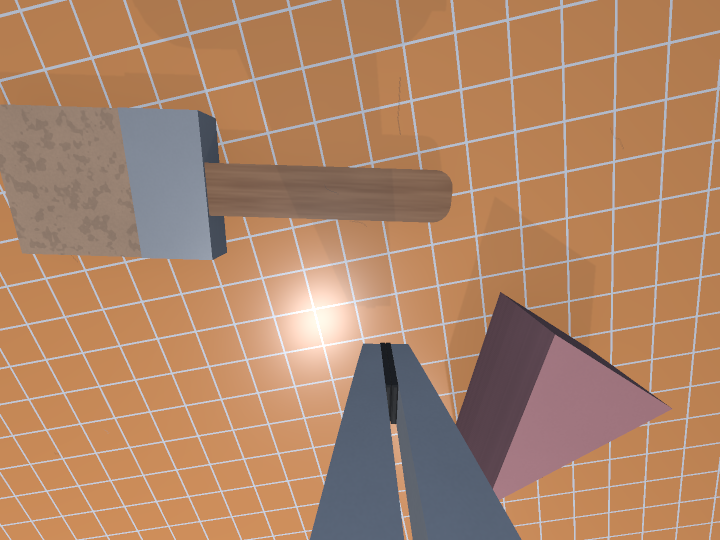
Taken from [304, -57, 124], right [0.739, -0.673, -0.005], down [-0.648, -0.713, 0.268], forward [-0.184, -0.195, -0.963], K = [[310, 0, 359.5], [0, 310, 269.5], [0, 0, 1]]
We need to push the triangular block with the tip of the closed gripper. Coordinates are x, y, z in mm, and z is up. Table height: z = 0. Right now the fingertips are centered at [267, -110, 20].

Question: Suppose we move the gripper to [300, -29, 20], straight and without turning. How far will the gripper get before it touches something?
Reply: All the way

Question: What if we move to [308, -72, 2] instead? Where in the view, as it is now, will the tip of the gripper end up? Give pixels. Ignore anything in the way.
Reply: [396, 206]
